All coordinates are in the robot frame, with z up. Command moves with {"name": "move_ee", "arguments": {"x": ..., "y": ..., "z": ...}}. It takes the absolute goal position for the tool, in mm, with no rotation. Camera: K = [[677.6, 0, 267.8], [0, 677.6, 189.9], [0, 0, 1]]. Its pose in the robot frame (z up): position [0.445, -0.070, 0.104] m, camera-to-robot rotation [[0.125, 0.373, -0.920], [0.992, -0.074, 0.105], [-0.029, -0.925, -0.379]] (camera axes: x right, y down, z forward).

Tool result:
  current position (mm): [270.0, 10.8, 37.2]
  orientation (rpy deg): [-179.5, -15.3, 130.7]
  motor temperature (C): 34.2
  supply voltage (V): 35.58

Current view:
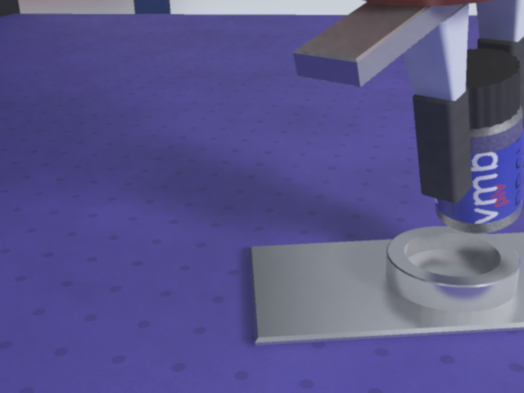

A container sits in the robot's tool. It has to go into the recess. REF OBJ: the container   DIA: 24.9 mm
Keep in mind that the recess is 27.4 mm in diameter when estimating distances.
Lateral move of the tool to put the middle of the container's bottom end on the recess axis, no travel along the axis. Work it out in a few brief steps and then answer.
Now at [270.0, 10.8, 37.2]
Move by [10.2, -11.6, 0.0]
x: 270.0 + 10.2 = 280.2
y: 10.8 - 11.6 = -0.8
z: 37.2 + 0.0 = 37.2
Final answer: {"name": "move_ee", "arguments": {"x": 280.2, "y": -0.8, "z": 37.2}}
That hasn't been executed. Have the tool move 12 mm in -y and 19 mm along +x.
{"name": "move_ee", "arguments": {"x": 289.0, "y": -1.2, "z": 37.2}}
